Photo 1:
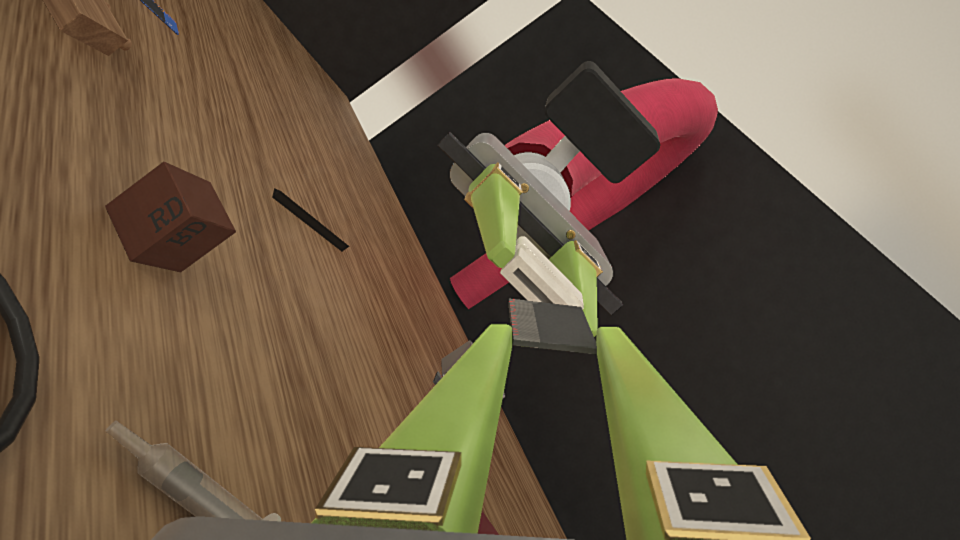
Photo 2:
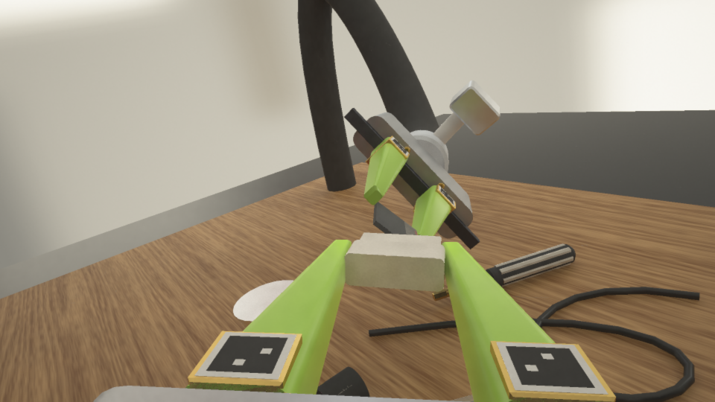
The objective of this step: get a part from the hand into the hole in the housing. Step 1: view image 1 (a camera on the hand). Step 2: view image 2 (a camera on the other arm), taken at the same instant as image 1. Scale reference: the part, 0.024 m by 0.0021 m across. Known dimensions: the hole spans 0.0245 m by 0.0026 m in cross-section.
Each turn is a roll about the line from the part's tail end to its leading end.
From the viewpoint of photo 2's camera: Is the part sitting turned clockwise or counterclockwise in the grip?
counterclockwise
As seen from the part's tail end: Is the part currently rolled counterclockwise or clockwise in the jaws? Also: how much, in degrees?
8 degrees clockwise
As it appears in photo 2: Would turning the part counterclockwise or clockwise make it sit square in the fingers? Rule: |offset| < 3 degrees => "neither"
clockwise
